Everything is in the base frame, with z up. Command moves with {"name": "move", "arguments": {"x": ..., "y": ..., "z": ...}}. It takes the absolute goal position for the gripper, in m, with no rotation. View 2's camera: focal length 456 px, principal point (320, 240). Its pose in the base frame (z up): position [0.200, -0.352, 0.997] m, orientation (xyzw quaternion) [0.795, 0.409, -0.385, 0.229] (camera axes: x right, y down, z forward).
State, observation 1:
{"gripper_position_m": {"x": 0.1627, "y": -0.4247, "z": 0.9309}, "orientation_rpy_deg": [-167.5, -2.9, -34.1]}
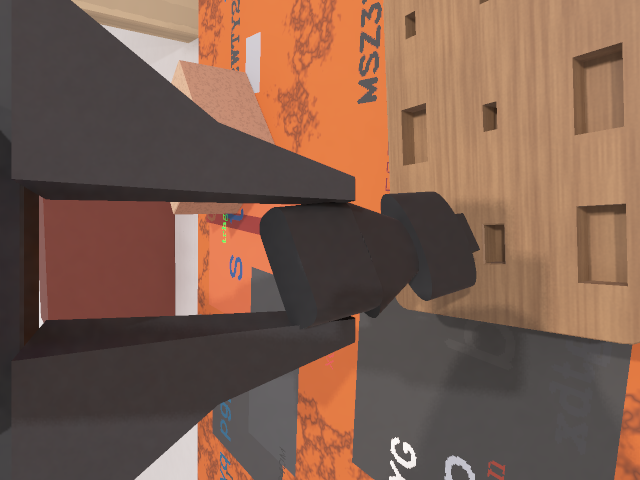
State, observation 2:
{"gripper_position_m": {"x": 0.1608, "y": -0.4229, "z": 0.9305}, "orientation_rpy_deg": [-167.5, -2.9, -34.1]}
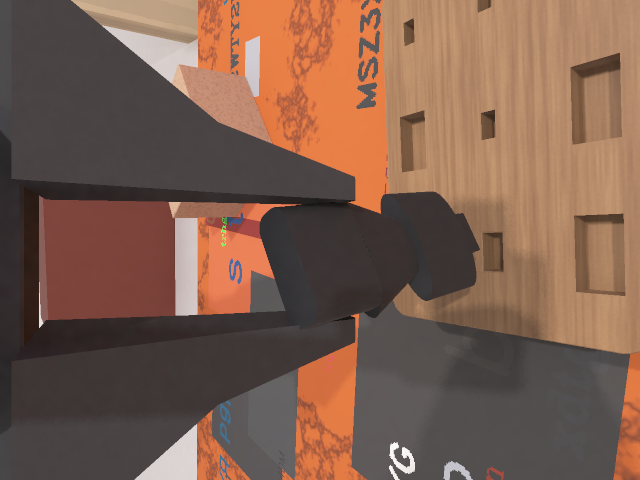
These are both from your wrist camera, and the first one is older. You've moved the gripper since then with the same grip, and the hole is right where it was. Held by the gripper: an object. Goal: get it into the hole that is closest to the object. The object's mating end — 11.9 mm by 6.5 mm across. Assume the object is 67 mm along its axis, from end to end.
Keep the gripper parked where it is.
{"name": "move", "arguments": {"x": 0.1608, "y": -0.4229, "z": 0.9305}}
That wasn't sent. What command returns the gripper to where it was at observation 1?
{"name": "move", "arguments": {"x": 0.1627, "y": -0.4247, "z": 0.9309}}
